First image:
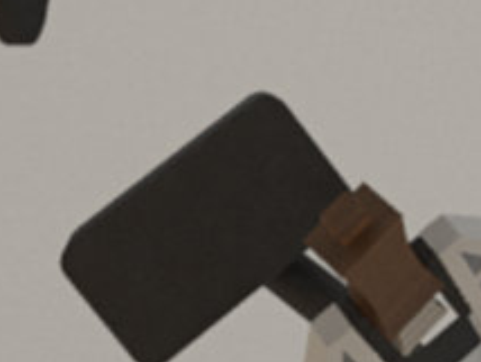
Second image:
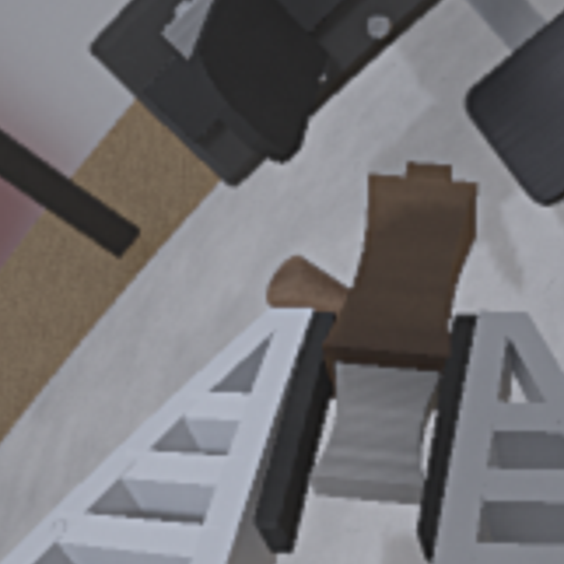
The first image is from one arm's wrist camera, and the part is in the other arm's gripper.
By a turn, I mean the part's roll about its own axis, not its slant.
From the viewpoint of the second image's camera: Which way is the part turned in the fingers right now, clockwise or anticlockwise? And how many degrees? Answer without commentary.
Clockwise, 7°
